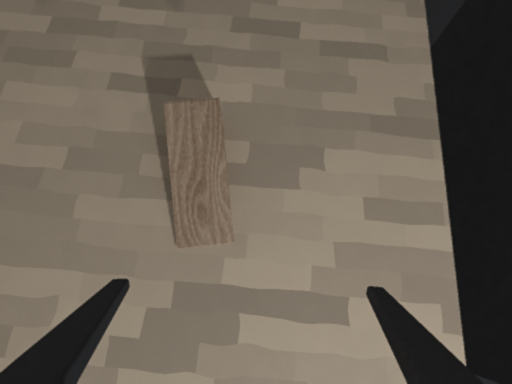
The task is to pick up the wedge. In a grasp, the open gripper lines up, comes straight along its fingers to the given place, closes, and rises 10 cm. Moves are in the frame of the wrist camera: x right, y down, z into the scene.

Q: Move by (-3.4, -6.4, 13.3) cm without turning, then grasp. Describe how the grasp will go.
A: It's held firmly, and lifts cleanly.

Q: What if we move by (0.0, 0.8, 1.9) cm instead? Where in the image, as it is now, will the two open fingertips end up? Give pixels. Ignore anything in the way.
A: (147, 287) and (350, 293)
